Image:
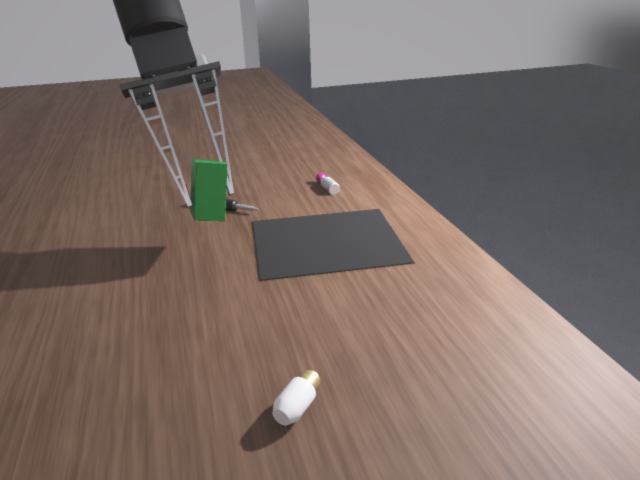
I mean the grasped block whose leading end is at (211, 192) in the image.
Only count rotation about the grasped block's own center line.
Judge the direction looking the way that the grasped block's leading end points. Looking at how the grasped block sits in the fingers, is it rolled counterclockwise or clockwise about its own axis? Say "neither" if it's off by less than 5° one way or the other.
Counterclockwise
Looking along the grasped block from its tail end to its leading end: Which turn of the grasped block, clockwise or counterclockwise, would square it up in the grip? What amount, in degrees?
Clockwise, 19°
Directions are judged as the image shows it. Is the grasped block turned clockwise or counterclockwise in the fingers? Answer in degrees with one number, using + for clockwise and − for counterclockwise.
19
